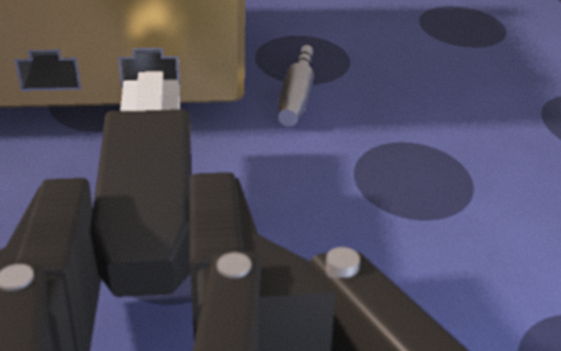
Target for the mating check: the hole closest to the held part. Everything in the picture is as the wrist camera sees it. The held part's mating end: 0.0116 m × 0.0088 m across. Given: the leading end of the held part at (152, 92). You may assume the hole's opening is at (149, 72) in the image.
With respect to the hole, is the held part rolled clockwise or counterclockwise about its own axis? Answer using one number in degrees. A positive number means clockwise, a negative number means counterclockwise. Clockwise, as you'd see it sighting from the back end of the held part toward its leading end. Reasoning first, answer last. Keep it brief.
Across its leading end, its midline runs from (125, 92) to (179, 91)
Matched to the hole, that would run from (125, 92) to (179, 91)
So it's rolled about 0°
=> 0

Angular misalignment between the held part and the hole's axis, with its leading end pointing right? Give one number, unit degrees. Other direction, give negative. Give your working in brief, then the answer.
Leading end at (152, 92)
50 mm back along its center line: (142, 271)
If it were straight, that would be at (141, 262)
The difference has a component of 1.8 px right
At about 6.21 px/mm, that's 1.8 / 6.21 = 0.3 mm
Its back end leans asin(0.3 / 50) = 0° that way
=> 0

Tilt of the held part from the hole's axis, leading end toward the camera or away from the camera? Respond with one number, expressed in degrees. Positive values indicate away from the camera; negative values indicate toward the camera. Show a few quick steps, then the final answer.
Leading end at (152, 92)
50 mm back along its center line: (142, 271)
If it were straight, that would be at (141, 262)
The difference has a component of 9.2 px away from the camera
At about 4.16 px/mm, that's 9.2 / 4.16 = 2.2 mm
Its back end leans asin(2.2 / 50) = 3° that way, so its leading end points toward the camera
=> -3

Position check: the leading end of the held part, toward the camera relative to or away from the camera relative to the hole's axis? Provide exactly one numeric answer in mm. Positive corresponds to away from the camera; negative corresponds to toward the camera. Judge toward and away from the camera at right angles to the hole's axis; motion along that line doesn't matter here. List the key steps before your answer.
Leading end at (152, 92), hole at (149, 72)
Gap along the axis ≈ 10.1 mm
Pushed straight in, it lands at (154, 68)
Its miss has a component of 4.8 px toward the camera
Scale that way ≈ 3.67 px/mm
Offset = 4.8 / 3.67 = 1.3 mm
=> -1.3

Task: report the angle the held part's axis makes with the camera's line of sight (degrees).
36 degrees

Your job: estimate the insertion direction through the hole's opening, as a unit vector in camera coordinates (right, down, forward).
[-0.12, -0.61, 0.78]

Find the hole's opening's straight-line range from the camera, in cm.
16.4 cm

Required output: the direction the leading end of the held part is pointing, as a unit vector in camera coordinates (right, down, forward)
[-0.12, -0.65, 0.75]

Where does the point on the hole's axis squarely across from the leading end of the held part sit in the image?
(147, 96)

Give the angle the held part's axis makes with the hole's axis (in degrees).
3 degrees
